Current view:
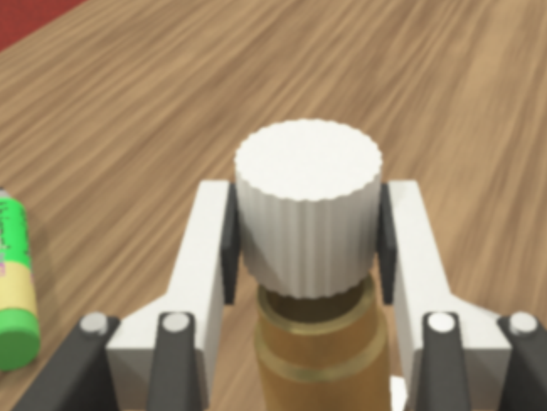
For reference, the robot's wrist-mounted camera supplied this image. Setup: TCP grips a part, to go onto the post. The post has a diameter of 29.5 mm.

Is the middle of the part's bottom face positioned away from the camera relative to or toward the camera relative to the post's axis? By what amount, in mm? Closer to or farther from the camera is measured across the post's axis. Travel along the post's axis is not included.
away, 10.6 mm

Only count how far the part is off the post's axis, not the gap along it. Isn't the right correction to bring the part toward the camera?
Yes

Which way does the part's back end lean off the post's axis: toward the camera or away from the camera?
toward

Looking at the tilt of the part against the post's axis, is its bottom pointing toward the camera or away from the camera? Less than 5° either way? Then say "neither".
neither

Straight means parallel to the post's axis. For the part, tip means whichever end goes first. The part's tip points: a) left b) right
a

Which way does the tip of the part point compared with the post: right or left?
Left
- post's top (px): (315, 287)
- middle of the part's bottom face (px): (308, 250)
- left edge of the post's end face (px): (257, 295)
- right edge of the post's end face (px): (372, 280)
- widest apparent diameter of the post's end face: 116 px
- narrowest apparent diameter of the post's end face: 79 px
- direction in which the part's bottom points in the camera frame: [0.00, 0.84, 0.54]
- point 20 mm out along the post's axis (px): (306, 222)
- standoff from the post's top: 3.0 mm
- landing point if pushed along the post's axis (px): (309, 259)
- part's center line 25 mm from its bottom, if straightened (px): (298, 168)
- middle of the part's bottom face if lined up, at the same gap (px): (313, 278)
